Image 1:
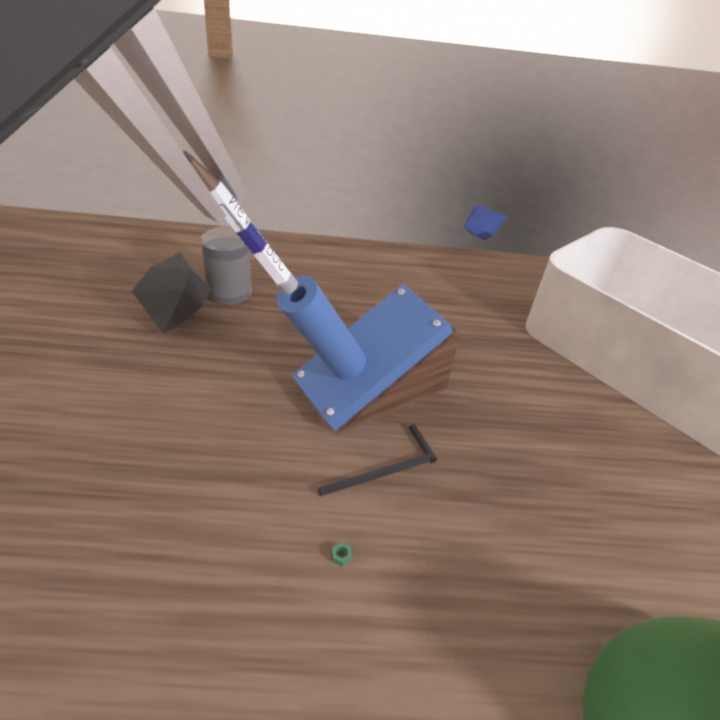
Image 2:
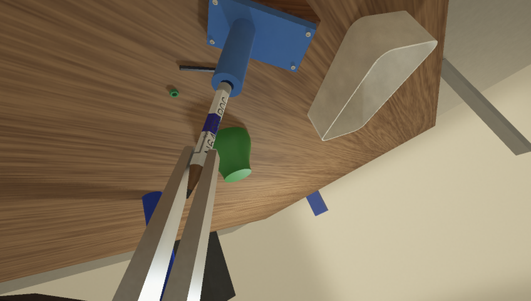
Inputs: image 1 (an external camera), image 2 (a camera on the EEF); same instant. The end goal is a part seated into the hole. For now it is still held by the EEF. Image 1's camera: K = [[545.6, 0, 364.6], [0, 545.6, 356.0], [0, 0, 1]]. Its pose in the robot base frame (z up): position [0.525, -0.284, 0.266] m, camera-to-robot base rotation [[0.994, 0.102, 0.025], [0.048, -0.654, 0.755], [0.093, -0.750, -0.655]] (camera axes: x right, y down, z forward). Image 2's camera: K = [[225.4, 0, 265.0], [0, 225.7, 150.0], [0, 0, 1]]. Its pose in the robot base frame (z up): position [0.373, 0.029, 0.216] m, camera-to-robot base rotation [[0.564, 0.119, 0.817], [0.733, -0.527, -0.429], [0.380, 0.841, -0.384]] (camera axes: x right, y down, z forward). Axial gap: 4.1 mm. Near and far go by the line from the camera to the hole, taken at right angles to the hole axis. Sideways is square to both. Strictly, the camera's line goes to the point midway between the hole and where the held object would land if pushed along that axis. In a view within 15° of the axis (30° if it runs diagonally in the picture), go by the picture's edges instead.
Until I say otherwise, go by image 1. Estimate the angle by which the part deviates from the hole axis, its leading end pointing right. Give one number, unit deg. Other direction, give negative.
1

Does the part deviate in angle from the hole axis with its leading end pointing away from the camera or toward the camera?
Toward

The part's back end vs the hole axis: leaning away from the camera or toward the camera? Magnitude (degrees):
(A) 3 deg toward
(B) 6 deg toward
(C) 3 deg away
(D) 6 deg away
C
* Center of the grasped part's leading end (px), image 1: (290, 287)
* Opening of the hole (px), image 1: (296, 293)
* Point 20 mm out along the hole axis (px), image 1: (279, 270)
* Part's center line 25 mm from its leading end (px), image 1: (266, 256)
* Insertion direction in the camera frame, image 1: [0.34, 0.50, 0.80]
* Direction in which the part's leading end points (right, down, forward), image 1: [0.37, 0.52, 0.77]
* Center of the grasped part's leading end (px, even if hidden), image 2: (225, 86)
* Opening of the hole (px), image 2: (226, 85)
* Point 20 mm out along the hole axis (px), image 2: (220, 104)
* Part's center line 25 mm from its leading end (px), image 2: (217, 110)
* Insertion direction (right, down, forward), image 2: [0.12, -0.83, 0.54]
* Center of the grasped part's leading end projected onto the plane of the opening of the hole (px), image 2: (226, 83)
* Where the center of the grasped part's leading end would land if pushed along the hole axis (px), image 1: (293, 292)
